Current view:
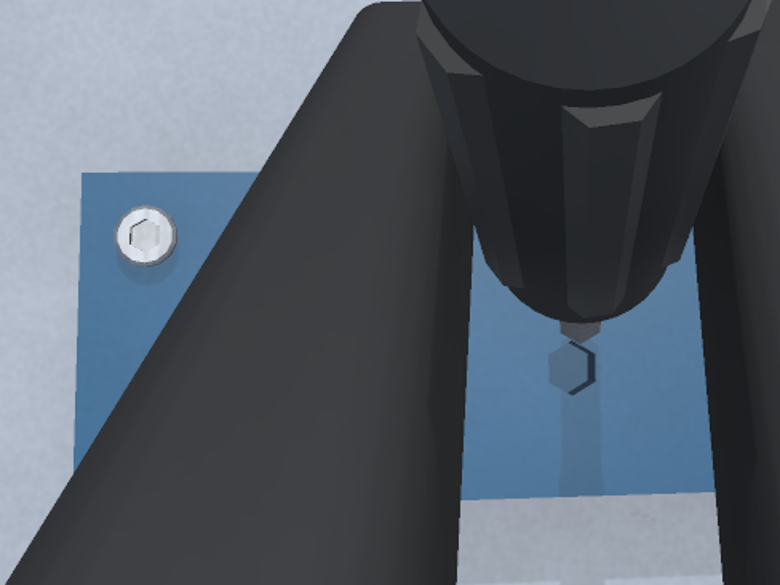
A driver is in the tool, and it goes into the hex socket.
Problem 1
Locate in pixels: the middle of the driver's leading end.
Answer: (579, 321)

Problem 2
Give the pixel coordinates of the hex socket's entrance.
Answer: (572, 368)

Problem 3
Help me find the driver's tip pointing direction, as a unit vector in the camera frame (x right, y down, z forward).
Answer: [0.00, 0.28, 0.96]

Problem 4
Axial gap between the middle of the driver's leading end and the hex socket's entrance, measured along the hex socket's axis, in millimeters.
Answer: Unclear from nearly end-on: probably 0 to 13 mm. A look from the side would help.

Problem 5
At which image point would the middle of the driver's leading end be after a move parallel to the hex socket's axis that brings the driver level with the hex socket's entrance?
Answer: (576, 322)

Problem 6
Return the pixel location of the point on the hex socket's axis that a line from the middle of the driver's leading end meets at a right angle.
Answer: (575, 368)

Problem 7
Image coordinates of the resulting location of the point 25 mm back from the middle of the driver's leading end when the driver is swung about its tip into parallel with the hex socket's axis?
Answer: (632, 317)

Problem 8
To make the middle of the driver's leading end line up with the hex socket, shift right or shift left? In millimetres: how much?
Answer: 0.4 mm left

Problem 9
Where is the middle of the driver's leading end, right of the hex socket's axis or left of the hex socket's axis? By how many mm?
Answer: 0.4 mm right

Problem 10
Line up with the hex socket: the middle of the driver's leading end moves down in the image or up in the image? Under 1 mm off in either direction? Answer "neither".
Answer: down

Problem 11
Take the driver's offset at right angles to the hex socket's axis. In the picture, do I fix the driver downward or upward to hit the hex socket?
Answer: Fix it downward in the picture.

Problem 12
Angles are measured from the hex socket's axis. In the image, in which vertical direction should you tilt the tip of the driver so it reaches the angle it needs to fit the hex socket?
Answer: Up

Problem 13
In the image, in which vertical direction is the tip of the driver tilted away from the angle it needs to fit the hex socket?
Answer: Down

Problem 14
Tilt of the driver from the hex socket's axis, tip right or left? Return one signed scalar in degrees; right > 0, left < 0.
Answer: 8

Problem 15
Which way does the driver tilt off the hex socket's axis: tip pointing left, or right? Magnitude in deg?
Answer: 8° right

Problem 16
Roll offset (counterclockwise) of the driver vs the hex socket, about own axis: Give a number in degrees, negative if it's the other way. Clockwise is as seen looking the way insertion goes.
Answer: -1

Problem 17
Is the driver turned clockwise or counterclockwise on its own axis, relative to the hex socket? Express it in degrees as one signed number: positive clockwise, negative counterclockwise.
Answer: 1
